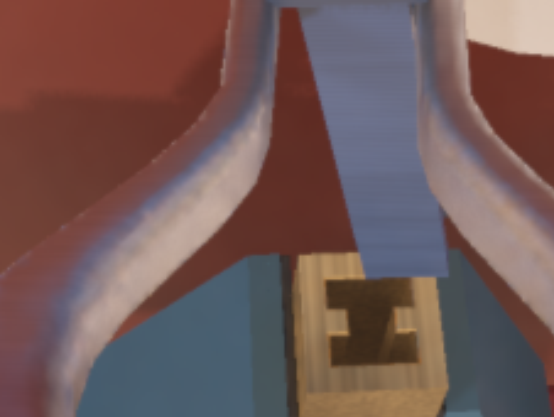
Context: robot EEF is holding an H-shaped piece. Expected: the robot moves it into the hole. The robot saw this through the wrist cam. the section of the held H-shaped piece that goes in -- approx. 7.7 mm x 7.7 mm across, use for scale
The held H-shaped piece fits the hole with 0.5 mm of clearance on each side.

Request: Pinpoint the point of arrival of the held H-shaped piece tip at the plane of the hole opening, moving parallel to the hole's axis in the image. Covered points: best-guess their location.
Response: (384, 312)

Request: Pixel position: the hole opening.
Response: (371, 319)

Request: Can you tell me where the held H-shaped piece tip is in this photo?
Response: (406, 236)

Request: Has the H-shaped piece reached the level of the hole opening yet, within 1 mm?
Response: no

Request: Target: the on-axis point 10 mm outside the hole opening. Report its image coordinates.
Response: (383, 279)

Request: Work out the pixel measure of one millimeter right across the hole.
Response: 10.0

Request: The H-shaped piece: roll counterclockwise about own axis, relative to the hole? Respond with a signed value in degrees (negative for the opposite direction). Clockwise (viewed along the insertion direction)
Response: -6

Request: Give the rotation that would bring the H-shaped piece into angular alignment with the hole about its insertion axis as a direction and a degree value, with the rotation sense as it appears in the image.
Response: anticlockwise 6 deg

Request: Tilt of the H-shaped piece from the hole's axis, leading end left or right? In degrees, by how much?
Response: right, 11 degrees

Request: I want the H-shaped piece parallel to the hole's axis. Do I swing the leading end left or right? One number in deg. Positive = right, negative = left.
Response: -11

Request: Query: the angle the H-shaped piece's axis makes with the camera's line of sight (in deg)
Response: 24 degrees

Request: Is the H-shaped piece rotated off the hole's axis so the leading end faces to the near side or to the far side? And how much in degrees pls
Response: far side, 4 degrees

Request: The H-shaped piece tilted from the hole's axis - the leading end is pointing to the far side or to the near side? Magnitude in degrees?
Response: far side, 4 degrees

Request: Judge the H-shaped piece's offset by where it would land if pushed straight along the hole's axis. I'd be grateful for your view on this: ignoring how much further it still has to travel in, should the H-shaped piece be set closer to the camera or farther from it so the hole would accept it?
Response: closer
